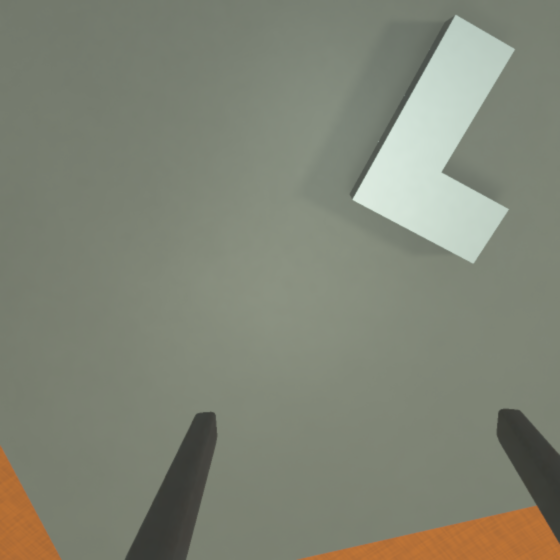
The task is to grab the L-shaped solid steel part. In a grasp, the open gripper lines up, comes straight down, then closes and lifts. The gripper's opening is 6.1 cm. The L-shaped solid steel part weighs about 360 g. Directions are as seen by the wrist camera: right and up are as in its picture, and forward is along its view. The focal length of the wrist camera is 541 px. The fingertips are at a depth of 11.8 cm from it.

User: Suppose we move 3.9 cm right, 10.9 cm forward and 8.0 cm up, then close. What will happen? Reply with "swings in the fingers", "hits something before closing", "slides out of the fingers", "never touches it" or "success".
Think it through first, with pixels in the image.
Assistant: Open fingertips: [340, 167] and [486, 162]
Their height above the table: 0.8 cm
Way in: clear.
The fingers overlap it by 0.8 cm from their tips.
Width at the pads: 3.2 cm
Once gripped, the pads press on it about 25° from head-on.
Weight: about 360 g
Center of mass: [433, 154], 1.1 cm horizontally from the middle of where it's gripped
The pads can hold that.
Answer: success
